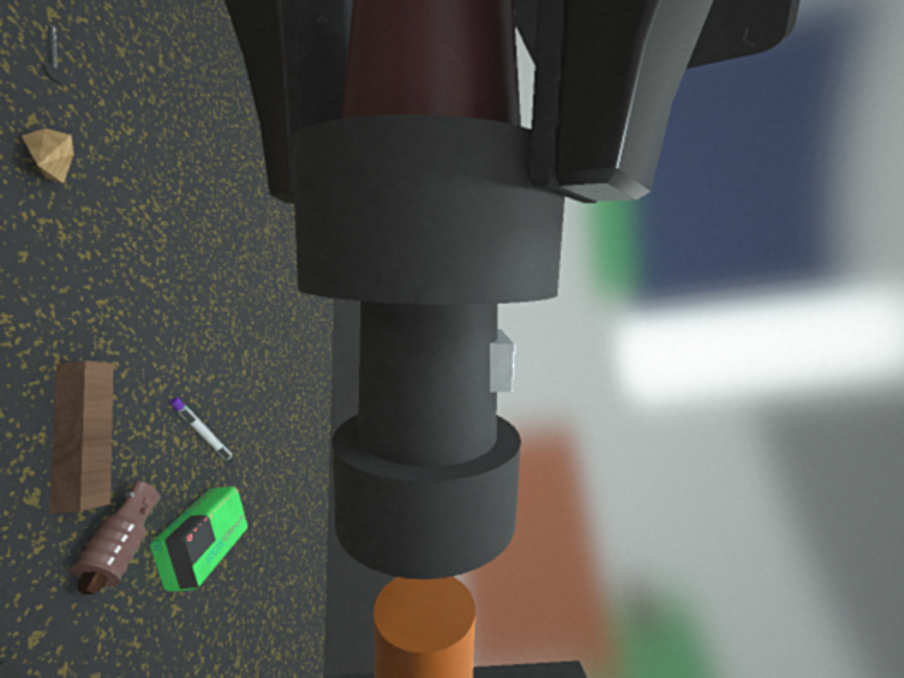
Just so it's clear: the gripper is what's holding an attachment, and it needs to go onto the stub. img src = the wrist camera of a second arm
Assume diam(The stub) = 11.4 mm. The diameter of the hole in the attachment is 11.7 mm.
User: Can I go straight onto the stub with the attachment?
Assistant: Yes. It's lined up and straight, so guide it straight on.
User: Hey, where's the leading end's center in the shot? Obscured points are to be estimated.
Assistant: [426, 515]
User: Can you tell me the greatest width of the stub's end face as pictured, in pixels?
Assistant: 102 px
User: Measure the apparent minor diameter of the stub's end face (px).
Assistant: 82 px
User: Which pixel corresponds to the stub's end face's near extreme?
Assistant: [424, 652]
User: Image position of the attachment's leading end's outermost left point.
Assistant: [337, 516]
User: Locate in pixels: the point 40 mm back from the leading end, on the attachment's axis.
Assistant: [432, 114]
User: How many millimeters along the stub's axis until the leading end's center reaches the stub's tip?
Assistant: 11.5 mm
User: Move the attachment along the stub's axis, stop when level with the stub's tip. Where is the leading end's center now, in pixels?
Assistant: [424, 606]
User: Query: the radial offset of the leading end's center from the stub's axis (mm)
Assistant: 0.0 mm
